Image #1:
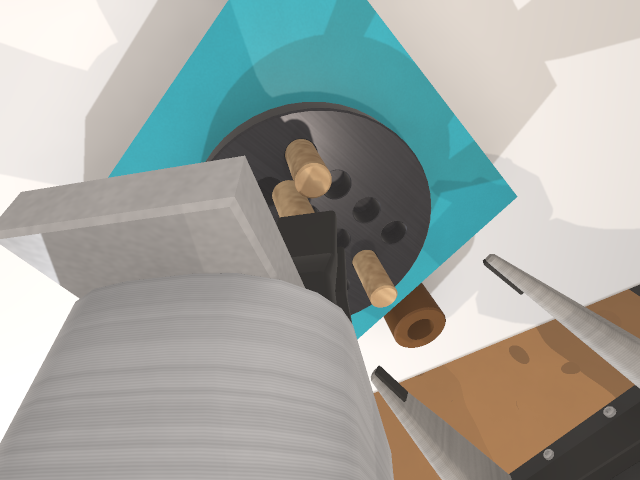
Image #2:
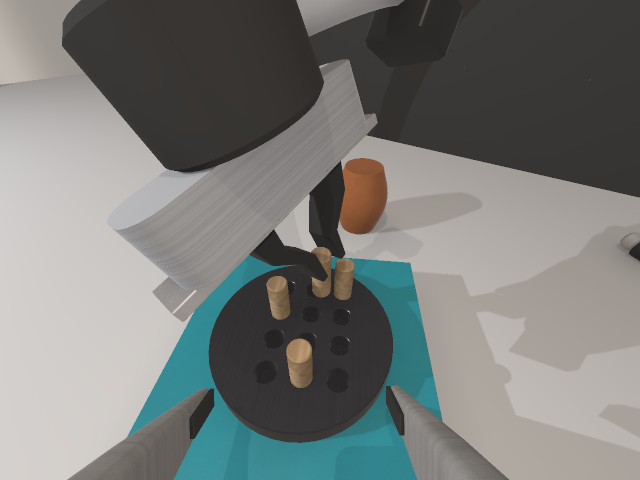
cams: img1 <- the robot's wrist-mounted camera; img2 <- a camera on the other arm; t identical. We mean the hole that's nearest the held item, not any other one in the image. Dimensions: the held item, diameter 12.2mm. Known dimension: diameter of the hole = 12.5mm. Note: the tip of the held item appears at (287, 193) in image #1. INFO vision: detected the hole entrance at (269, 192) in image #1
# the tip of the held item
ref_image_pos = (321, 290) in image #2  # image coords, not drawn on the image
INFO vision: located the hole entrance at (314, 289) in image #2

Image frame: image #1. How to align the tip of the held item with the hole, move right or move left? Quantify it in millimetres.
Left, 6.6 mm
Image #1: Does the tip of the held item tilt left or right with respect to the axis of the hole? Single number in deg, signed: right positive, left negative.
-5
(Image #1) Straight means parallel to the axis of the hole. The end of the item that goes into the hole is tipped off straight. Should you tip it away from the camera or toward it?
away
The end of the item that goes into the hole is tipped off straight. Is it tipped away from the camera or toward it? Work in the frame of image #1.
toward
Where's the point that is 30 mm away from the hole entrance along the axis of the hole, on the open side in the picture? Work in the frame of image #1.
(276, 227)
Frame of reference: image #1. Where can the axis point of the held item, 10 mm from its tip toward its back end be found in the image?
(293, 206)
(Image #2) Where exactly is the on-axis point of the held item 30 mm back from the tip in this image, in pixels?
(321, 263)
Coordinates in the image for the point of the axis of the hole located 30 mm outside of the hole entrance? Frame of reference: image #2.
(314, 259)
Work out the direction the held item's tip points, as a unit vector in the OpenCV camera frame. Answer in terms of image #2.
[0.01, 0.66, 0.75]
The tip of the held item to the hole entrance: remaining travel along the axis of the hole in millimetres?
5.4 mm
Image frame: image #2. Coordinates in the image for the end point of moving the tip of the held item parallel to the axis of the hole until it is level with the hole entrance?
(321, 295)
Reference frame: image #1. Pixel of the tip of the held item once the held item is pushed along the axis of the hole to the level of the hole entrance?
(285, 188)
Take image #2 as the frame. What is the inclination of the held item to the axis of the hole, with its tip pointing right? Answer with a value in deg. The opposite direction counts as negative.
1
